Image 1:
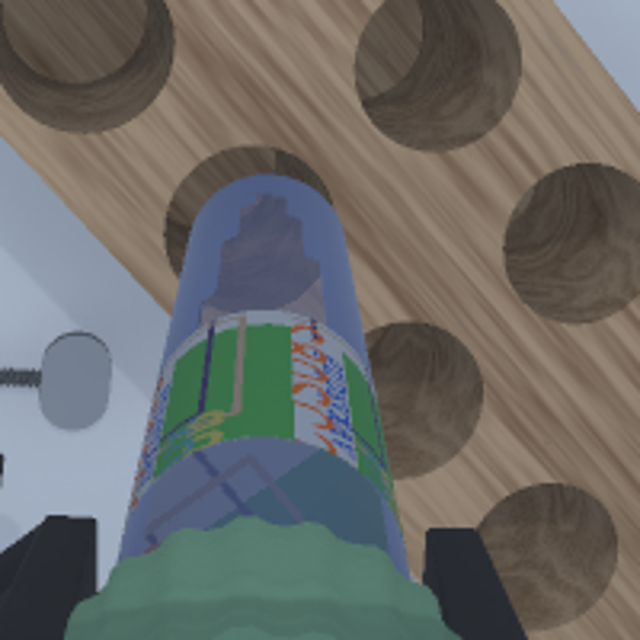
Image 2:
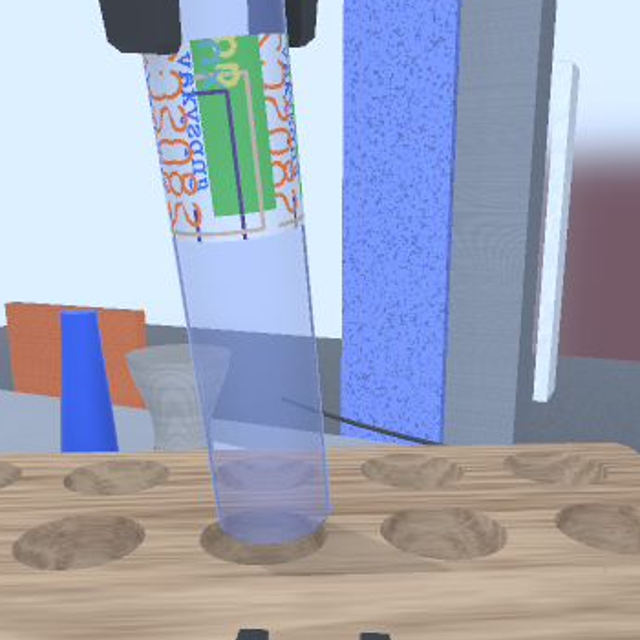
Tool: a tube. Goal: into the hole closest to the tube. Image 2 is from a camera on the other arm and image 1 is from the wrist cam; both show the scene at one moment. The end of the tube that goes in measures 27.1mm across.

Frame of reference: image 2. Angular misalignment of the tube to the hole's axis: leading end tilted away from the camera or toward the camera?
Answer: Away
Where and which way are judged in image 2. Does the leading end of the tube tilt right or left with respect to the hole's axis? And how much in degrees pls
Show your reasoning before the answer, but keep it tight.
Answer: Leading end at (275, 514)
50 mm back along its center line: (249, 315)
If it were straight, that would be at (271, 307)
The difference has a component of 21.5 px left
At about 4.58 px/mm, that's 21.5 / 4.58 = 4.7 mm
Its back end leans asin(4.7 / 50) = 5° that way, so its leading end points right
=> Right, 5 degrees
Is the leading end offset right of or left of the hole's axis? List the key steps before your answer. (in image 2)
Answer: Leading end at (275, 514), hole at (263, 535)
Gap along the axis ≈ 5.3 mm
Pushed straight in, it lands at (275, 535)
Its miss has a component of 11.9 px right
Scale that way ≈ 4.13 px/mm
Offset = 11.9 / 4.13 = 2.9 mm
=> Right
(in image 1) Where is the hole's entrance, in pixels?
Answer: (250, 230)
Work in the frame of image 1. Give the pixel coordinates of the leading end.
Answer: (267, 249)
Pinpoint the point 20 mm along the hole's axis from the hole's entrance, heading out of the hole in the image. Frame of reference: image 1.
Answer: (270, 261)
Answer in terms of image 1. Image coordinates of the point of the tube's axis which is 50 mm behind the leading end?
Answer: (265, 358)
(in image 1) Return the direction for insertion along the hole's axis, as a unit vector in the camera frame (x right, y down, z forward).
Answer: [-0.16, -0.17, 0.97]
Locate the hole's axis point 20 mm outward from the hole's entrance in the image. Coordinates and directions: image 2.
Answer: (261, 457)
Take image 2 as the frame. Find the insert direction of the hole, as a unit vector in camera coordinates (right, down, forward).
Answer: [0.01, 0.97, 0.26]
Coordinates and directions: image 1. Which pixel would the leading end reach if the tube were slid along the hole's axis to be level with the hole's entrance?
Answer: (262, 241)
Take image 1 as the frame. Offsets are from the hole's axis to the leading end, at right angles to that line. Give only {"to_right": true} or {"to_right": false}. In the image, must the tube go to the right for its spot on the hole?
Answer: {"to_right": false}
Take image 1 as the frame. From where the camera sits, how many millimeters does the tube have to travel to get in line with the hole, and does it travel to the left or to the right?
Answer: 2.0 mm, to the left
